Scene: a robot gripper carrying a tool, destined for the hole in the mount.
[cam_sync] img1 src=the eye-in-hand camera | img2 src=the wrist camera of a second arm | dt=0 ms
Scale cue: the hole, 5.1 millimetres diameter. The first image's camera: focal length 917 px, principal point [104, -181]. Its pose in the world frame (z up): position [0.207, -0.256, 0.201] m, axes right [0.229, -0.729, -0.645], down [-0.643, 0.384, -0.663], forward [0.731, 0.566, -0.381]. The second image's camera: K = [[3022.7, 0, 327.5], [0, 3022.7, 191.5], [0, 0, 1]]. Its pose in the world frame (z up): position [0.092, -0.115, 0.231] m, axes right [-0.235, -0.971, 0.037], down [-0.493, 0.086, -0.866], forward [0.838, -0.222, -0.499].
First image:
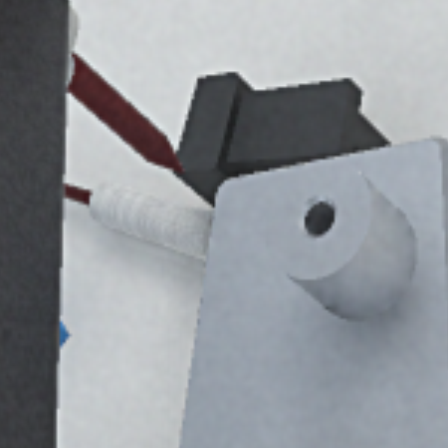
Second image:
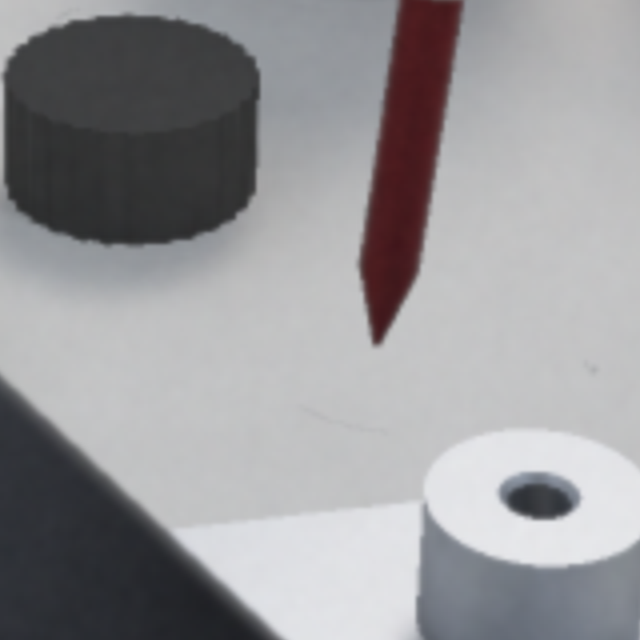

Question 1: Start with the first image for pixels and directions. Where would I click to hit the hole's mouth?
[316, 216]

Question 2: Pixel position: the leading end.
[182, 171]

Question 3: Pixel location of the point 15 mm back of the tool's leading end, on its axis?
[123, 118]

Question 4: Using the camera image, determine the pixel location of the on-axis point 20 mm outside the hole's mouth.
[235, 143]

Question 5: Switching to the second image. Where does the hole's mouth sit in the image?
[539, 495]

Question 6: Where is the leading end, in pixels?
[376, 344]

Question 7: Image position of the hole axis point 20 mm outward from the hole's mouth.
[559, 277]

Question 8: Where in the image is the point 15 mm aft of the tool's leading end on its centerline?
[404, 173]

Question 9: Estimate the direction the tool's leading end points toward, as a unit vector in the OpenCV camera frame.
[-0.12, 0.85, 0.51]

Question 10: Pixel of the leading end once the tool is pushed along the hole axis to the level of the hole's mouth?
[368, 506]

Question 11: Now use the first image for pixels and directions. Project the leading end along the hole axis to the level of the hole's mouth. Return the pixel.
[241, 221]

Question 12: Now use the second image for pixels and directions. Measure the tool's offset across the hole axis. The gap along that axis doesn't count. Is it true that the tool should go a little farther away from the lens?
Yes

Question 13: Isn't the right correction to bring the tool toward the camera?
No

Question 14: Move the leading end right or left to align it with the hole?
Right

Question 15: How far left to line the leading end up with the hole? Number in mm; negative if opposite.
-13.2

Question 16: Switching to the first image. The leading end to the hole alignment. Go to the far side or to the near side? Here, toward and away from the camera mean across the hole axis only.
Near side
